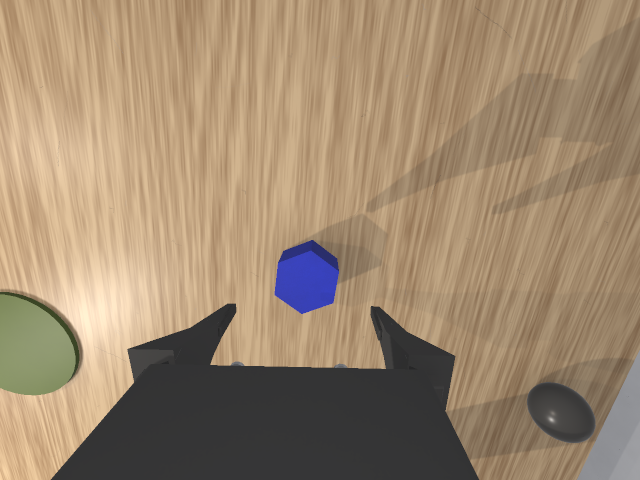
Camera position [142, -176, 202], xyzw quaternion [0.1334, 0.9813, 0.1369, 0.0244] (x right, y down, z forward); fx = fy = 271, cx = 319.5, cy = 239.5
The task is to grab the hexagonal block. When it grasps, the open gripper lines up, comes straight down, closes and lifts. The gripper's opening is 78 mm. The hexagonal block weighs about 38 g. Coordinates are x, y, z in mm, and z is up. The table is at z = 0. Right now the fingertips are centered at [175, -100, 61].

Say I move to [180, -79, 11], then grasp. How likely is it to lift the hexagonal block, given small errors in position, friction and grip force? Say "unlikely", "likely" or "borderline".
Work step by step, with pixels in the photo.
Open fingertips: [258, 298] and [358, 300]
Their height above the table: 11 mm
Way in: clear.
The fingers overlap it by 16 mm from their tips.
They meet a corner or a slope.
That's too steep for friction to hold.
Answer: unlikely

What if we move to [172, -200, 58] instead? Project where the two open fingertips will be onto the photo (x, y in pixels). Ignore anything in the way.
[171, 128] and [329, 130]

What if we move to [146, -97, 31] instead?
[290, 278] and [404, 280]
